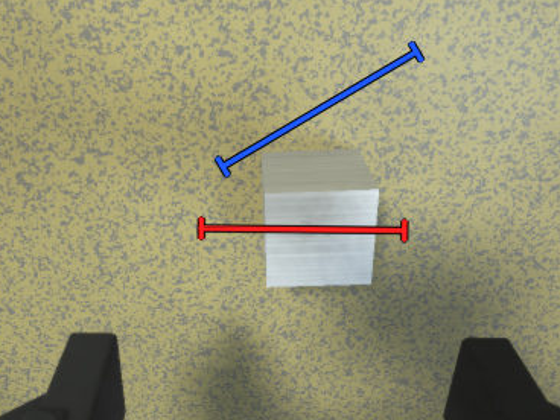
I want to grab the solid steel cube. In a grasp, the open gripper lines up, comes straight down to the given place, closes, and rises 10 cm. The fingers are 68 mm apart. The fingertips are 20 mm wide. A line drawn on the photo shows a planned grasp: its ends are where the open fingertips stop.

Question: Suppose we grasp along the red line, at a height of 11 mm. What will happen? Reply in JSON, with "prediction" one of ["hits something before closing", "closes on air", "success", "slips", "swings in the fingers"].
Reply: {"prediction": "success"}
